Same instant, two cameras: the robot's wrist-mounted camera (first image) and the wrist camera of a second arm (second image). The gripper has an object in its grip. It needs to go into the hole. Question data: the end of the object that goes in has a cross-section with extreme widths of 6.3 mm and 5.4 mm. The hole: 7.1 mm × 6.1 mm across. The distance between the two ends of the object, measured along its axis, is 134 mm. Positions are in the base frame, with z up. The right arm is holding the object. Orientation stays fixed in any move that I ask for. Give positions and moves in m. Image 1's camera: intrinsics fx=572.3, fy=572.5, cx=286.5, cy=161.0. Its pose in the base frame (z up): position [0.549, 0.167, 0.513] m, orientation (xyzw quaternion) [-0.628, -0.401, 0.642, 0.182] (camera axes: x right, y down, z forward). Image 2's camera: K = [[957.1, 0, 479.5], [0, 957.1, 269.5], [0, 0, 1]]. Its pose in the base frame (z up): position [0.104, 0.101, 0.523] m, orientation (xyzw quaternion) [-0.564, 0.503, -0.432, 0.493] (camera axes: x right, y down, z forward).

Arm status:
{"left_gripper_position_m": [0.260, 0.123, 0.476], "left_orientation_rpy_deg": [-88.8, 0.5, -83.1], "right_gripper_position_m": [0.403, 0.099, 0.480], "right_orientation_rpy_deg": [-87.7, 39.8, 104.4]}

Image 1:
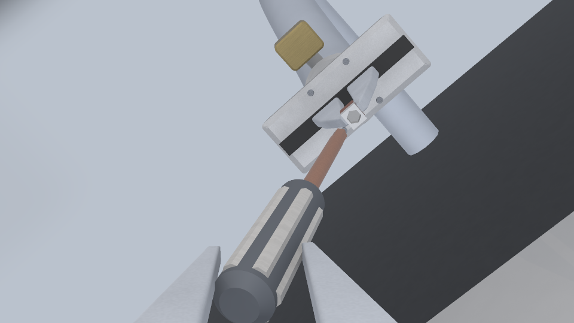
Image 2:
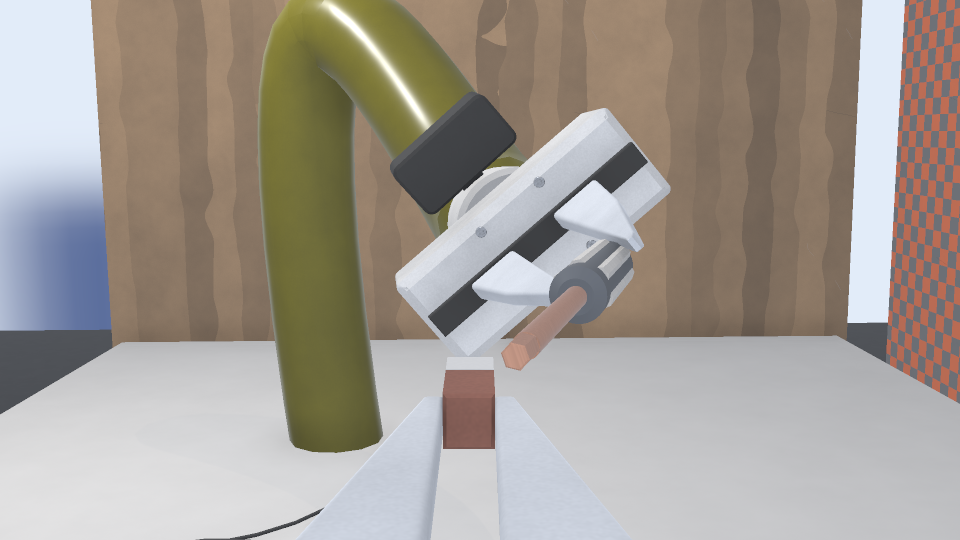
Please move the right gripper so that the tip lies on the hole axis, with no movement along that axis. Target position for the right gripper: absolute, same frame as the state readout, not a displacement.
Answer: [0.402, 0.108, 0.480]
